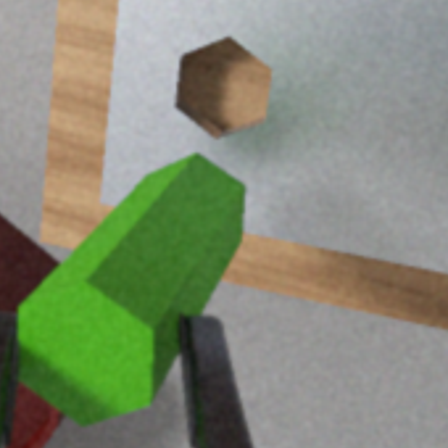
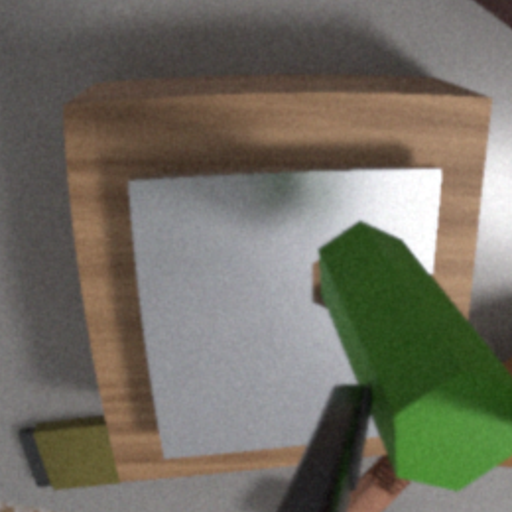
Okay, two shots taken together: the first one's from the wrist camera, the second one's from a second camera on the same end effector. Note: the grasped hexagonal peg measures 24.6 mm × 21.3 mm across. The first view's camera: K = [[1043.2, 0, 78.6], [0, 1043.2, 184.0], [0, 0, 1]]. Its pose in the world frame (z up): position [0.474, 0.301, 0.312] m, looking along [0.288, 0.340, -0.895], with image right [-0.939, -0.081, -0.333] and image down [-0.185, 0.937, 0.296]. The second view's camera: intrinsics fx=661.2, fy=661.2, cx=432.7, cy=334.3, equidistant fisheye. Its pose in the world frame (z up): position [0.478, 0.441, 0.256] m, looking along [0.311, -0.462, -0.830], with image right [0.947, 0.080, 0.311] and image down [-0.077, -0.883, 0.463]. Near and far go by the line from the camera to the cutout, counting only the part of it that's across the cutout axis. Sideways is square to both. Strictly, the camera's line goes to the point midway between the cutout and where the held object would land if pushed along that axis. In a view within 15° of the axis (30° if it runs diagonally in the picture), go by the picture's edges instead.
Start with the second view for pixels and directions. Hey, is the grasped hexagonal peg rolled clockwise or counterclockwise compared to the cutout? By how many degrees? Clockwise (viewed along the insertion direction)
Counterclockwise, 4.3 degrees
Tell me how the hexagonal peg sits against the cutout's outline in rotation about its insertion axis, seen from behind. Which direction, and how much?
Counterclockwise, 4.3 degrees
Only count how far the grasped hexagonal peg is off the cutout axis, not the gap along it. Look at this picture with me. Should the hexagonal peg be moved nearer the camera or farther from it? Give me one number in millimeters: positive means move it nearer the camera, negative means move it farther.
-17.7 mm
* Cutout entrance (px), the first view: [222, 88]
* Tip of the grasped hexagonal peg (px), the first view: [194, 207]
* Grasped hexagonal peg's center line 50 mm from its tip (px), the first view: [125, 300]
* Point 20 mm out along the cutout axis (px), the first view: [203, 108]
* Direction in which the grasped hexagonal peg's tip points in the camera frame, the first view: [0.33, -0.30, 0.90]
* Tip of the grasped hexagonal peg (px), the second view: [361, 266]
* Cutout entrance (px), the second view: [347, 280]
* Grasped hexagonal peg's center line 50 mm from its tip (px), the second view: [420, 367]
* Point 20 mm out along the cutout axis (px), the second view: [361, 308]
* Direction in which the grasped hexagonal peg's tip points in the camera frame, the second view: [-0.31, -0.46, 0.83]
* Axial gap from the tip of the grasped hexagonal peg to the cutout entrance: 32.9 mm
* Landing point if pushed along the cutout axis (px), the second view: [337, 225]
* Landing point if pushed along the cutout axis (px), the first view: [226, 164]
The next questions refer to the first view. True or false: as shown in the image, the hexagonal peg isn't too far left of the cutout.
True
